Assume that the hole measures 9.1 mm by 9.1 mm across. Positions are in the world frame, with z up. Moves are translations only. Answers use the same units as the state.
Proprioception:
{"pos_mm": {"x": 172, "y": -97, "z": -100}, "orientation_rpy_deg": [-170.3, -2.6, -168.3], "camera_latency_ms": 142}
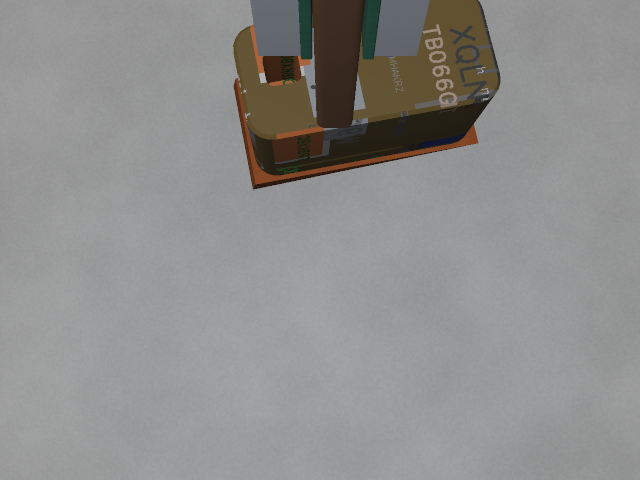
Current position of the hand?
{"x": 172, "y": -97, "z": -100}

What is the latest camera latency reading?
142 ms
